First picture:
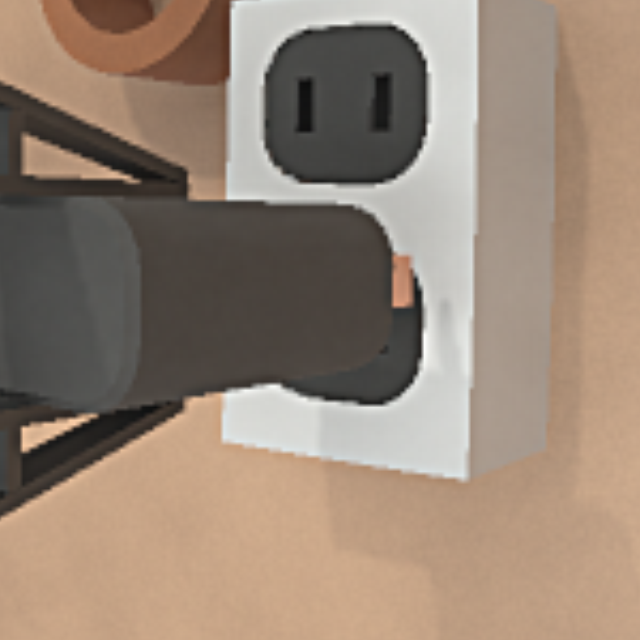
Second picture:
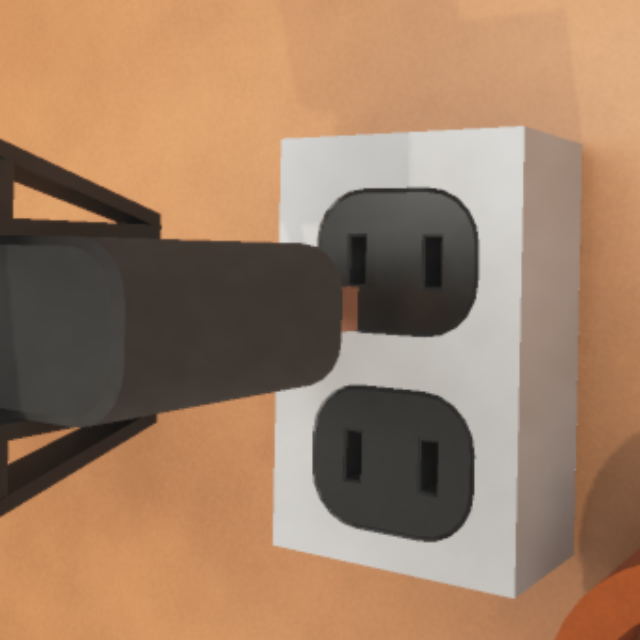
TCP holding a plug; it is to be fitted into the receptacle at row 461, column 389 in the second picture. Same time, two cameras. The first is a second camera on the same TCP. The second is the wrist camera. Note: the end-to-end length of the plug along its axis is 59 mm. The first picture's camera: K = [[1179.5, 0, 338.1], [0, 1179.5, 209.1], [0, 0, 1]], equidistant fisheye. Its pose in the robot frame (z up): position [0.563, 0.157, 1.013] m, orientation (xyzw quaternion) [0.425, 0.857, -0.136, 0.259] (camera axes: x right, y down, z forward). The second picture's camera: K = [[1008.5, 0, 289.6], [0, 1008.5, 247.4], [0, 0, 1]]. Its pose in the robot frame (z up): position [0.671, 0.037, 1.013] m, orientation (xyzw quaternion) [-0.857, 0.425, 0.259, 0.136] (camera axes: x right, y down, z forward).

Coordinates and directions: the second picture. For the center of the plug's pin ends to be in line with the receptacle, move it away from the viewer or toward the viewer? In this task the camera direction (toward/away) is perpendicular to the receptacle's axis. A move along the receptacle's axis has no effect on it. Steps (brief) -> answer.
The second picture: tip at x=317, y=306, receptacle at x=389, y=461
The first picture: tip at x=365, y=277, receptacle at x=341, y=104
Let g be the gap along the axis, d the offset away from the second picture's camera, and s the offset downward in the second picture
s ≈ -24.5 mm
In the second picture it looks 2.5 mm out along the axis: 0.5 g + 0.85 d + 0.14 s = 2.5
In the first picture it looks -6.4 mm out along the axis: 0.56 g - 0.76 d + 0.33 s = -6.4
Solving: g = 6.9 mm, d = 2.9 mm
=> Toward
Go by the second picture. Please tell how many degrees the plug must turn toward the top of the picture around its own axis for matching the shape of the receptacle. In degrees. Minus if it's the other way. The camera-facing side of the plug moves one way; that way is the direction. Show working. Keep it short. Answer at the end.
Across its tip, its midline runs from x=317, y=327 to x=318, y=285
Matched to the receptacle, that would run from x=317, y=327 to x=318, y=285
So it's rolled about 0°
=> 0
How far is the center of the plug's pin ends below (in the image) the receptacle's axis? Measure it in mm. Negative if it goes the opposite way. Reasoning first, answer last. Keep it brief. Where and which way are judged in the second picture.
Tip at x=317, y=306, receptacle at x=389, y=461
Gap along the axis ≈ 6.9 mm
Pushed straight in, it lands at x=341, y=304
Its miss has a component of 163.1 px toward the top of the picture
Scale that way ≈ 6.65 px/mm
Offset = 163.1 / 6.65 = 24.5 mm
=> -24.5
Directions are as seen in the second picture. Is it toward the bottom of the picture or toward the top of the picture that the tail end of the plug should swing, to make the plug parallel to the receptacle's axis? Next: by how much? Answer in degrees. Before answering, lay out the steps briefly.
Tip at x=317, y=306
50 mm back along its center line: x=68, y=322
If it were straight, that would be at x=68, y=322
The difference has a component of 0.0 px toward the bottom of the picture
At about 9.24 px/mm, that's 0.0 / 9.24 = 0.0 mm
Its tail end leans asin(0.0 / 50) = 0° that way
=> 0°
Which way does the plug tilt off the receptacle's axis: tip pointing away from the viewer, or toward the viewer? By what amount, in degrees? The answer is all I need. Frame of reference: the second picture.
0°
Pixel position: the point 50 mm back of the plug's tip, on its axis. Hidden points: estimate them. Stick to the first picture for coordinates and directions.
x=78, y=294
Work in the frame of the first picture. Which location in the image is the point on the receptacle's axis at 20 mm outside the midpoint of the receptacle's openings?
x=251, y=90
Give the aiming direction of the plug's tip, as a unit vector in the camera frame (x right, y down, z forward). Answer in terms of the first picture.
[0.56, 0.01, 0.83]
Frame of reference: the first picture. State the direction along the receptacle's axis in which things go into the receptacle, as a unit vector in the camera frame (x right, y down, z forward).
[0.56, 0.01, 0.83]
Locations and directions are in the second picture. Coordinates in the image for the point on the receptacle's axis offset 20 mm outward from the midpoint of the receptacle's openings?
x=317, y=485
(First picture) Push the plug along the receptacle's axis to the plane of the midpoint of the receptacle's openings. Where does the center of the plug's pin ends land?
x=393, y=275
